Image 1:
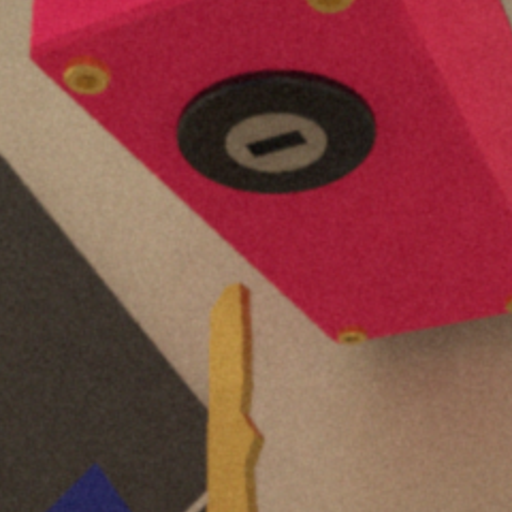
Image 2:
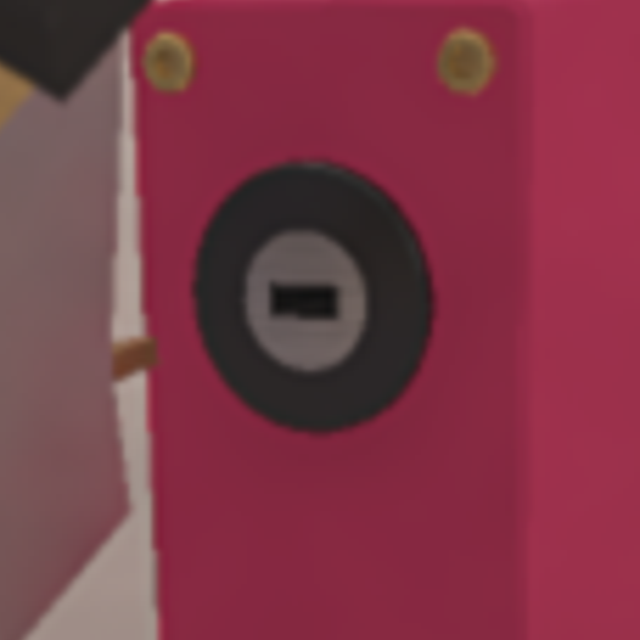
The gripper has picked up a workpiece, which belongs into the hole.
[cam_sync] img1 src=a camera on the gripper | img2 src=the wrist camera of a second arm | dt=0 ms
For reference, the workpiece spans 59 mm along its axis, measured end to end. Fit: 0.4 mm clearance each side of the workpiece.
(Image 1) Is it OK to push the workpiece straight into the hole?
No. Roll the workpiece 4° clockwise, as seen from its rear end. Move the workpiece 4.7 mm right and 3.6 mm closer to the camera. Then guide it straight in.
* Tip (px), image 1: [238, 287]
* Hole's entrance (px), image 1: [276, 143]
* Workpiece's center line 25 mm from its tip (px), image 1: [237, 480]
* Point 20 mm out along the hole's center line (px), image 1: [276, 289]
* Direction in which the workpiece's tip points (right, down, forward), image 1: [0.01, -0.96, 0.26]
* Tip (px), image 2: [148, 350]
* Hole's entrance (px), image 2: [304, 301]
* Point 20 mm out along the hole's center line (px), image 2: [191, 345]
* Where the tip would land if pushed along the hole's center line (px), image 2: [250, 310]
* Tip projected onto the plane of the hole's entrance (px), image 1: [238, 159]
